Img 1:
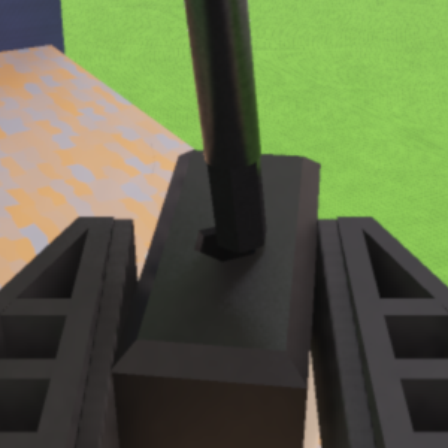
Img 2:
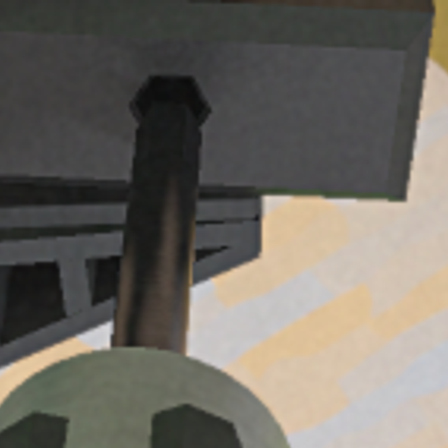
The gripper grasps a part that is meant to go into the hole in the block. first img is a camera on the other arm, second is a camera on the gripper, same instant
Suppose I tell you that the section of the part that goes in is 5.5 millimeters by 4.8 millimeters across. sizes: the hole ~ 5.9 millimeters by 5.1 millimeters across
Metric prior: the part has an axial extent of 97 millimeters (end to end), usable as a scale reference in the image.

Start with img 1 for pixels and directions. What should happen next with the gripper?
Swing the part's rear end 6° right, pivoting on its tip. Shift the part 1.7 mm left. Then guide it straight in.
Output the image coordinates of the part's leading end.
[242, 240]
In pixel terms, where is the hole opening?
[226, 241]
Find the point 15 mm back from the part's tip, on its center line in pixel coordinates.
[227, 107]
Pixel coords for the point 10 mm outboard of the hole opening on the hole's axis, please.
[226, 156]
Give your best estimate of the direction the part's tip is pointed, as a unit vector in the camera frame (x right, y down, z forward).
[0.10, 0.81, 0.57]
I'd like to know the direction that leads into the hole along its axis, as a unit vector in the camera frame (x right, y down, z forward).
[0.00, 0.82, 0.57]
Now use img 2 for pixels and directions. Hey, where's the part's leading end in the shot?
[169, 128]
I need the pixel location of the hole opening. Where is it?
[170, 108]
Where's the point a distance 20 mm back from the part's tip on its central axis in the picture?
[158, 246]
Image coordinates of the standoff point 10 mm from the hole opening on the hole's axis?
[165, 176]
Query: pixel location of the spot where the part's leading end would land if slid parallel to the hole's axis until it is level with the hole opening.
[169, 126]
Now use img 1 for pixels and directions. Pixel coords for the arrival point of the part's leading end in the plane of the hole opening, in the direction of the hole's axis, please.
[242, 242]
